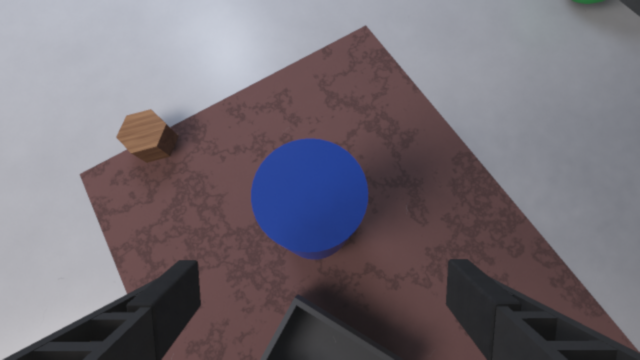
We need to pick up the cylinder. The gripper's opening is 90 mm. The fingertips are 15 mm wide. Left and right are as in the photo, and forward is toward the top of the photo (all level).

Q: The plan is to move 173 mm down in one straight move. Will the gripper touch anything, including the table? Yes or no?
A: Yes
